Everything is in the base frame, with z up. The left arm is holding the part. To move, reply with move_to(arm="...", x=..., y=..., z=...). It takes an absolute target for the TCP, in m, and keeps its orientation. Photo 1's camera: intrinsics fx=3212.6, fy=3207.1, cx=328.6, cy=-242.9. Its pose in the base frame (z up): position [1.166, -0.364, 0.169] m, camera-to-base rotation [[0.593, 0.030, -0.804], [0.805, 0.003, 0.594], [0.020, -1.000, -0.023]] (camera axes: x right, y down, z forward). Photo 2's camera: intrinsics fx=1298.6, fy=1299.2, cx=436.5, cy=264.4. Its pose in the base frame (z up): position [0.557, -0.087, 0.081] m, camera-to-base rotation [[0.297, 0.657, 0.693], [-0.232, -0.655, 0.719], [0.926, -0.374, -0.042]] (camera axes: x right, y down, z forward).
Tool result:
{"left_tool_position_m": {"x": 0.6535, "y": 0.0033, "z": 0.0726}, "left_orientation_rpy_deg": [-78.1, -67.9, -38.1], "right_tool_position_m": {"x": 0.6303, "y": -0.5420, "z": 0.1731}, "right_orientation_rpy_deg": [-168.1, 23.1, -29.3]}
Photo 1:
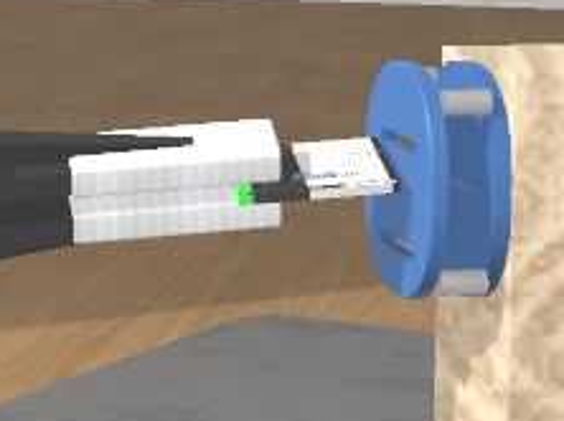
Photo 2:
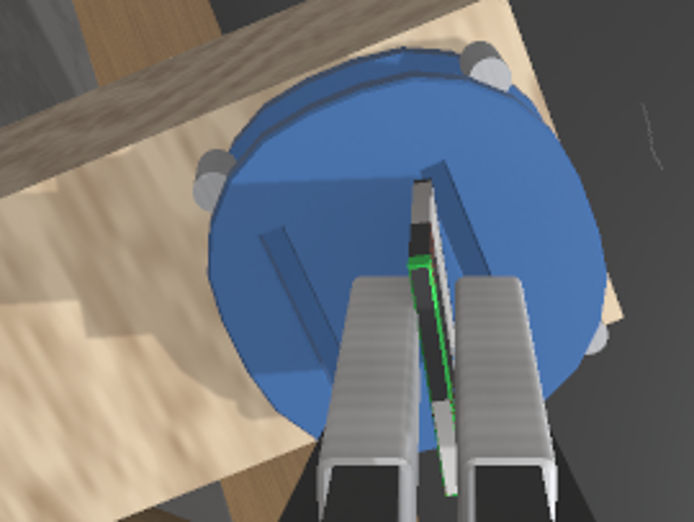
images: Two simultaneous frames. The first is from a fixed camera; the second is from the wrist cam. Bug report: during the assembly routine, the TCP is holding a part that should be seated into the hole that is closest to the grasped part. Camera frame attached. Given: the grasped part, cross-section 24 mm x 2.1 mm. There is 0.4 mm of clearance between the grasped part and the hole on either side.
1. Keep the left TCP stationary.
move_to(arm="left", x=0.6535, y=0.0033, z=0.0726)
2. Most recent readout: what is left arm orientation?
[-78.1, -67.9, -38.1]
